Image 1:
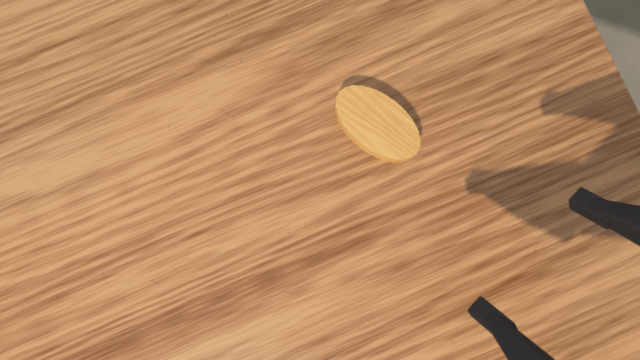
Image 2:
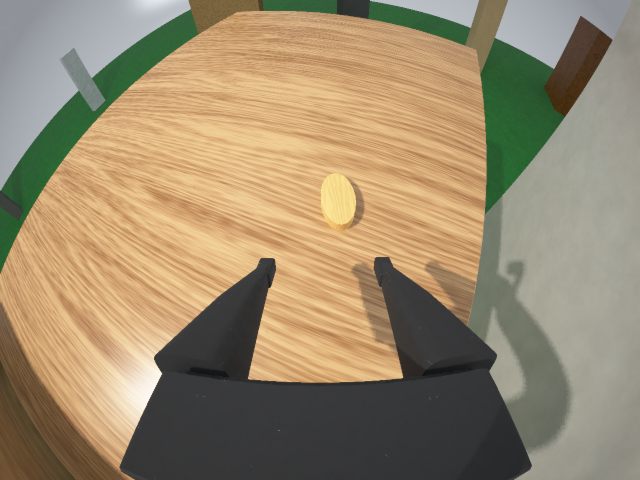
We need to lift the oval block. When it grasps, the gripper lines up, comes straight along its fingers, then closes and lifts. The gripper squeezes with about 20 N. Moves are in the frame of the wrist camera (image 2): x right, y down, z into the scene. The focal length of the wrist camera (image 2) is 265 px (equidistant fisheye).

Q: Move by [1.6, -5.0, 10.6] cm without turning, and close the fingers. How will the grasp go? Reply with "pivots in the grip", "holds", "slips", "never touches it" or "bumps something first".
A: holds

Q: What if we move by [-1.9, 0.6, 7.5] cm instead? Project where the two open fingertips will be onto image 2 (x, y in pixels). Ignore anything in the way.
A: [269, 263] and [336, 263]

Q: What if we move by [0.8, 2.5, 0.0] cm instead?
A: [289, 304] and [385, 302]

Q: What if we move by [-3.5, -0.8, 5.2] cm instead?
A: [244, 248] and [318, 247]

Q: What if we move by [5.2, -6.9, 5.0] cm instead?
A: [349, 175] and [419, 176]
